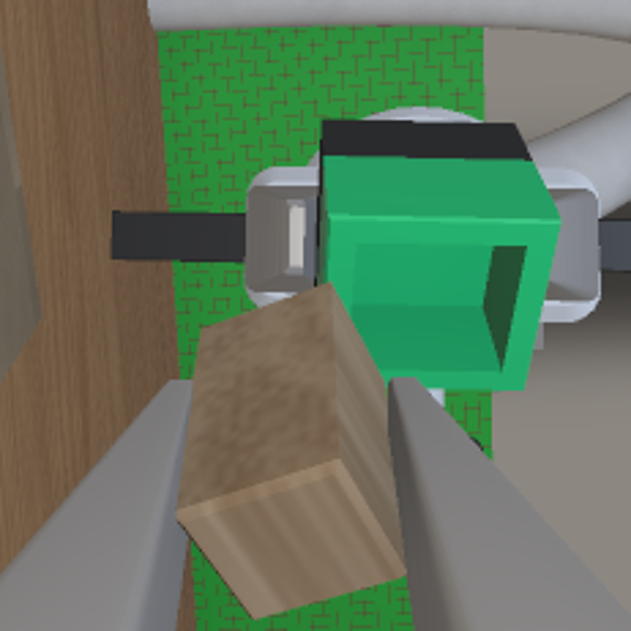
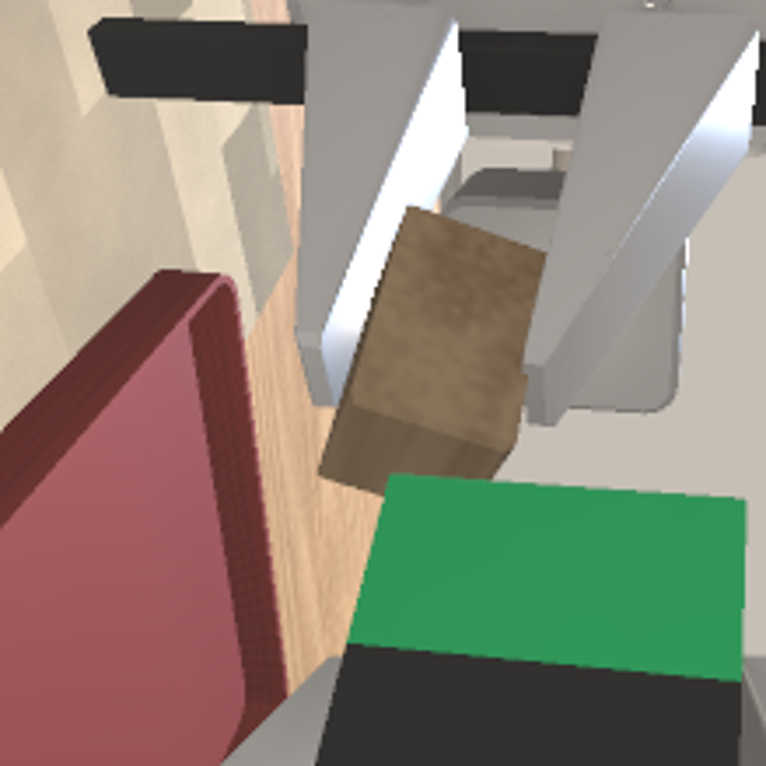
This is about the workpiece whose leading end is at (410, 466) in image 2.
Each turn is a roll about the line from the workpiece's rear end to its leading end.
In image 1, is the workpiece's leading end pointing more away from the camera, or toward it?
away

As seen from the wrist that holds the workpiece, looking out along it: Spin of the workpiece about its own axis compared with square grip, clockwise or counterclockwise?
counterclockwise

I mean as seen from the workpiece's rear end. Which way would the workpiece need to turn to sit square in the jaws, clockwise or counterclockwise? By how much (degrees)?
24 deg clockwise
